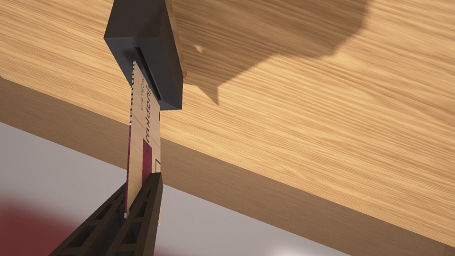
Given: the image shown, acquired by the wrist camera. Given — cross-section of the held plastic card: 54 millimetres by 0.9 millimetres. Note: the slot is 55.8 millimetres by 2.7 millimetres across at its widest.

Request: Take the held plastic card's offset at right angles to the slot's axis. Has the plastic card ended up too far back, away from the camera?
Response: No

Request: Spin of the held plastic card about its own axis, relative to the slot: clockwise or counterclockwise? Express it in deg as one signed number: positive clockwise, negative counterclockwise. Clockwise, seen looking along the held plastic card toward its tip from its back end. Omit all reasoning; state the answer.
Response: -1.2

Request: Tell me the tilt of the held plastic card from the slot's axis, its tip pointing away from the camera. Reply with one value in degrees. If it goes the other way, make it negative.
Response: -2.0

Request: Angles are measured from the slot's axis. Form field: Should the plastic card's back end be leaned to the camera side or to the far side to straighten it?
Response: The back end should be leaned 2.0° to the camera side.
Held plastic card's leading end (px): (148,86)
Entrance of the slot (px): (150,78)
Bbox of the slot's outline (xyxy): [135, 47, 161, 101]
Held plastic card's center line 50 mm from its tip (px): (147,156)
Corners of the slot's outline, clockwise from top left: (135,47), (139,47), (161,100), (158,101)
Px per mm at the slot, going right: 1.5
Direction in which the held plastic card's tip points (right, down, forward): [-0.12, -0.89, 0.43]
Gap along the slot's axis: 0.9 cm
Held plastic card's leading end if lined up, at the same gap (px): (149,88)
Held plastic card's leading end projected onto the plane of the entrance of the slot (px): (150,76)
